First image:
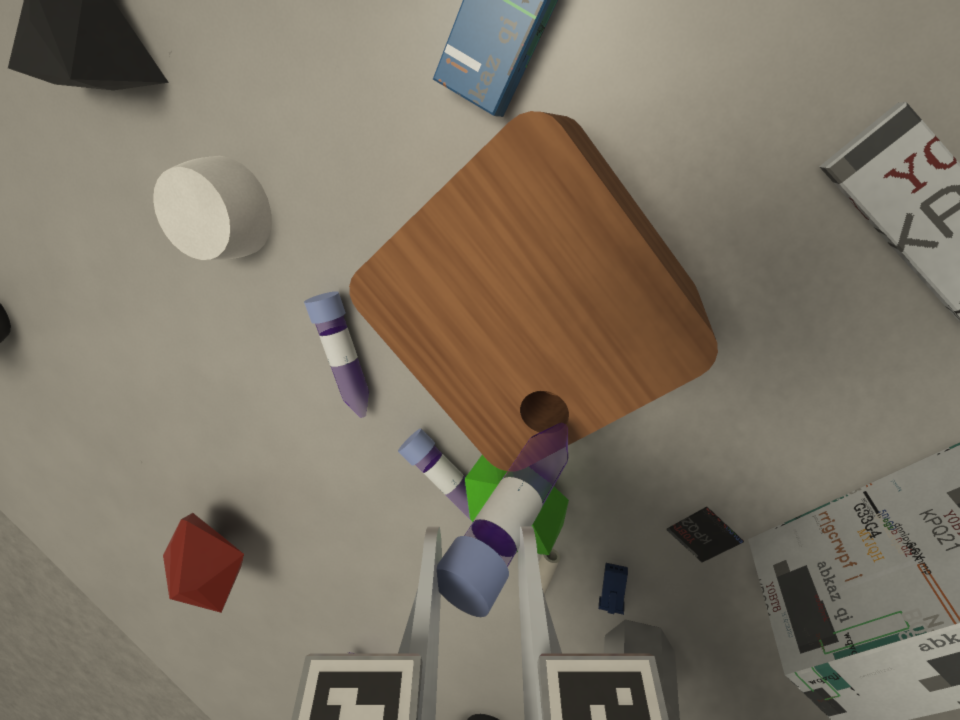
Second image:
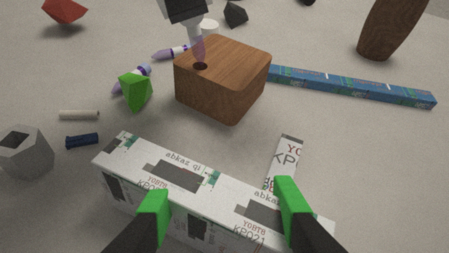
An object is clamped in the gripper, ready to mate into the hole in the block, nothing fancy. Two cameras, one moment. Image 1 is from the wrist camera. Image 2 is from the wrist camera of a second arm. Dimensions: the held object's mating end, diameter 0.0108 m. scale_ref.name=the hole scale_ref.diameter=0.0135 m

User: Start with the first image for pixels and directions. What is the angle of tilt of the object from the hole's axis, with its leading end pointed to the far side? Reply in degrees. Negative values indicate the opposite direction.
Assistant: -13
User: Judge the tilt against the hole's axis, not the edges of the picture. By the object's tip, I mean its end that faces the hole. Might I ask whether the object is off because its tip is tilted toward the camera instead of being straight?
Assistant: Yes
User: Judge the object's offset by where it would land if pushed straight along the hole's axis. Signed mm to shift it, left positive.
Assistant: 5.8 mm
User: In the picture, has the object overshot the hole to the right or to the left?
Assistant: It has overshot to the right.
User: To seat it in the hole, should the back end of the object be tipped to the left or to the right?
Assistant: right
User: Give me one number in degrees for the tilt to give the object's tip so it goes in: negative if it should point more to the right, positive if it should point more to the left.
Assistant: +12°
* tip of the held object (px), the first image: (562, 426)
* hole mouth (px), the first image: (544, 412)
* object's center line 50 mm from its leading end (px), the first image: (461, 589)
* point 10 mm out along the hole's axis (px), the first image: (537, 432)
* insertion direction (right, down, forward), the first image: [0.28, -0.41, 0.87]
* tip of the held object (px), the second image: (201, 64)
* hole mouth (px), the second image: (200, 65)
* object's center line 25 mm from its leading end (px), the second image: (194, 34)
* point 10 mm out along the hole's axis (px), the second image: (200, 55)
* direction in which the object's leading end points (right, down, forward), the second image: [0.16, 0.79, 0.59]
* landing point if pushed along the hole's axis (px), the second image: (201, 69)
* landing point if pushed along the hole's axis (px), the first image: (565, 416)
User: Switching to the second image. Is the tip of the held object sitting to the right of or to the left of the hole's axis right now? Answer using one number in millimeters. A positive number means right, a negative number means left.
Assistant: 1.4
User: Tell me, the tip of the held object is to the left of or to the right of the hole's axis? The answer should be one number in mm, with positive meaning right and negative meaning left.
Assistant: 1.4
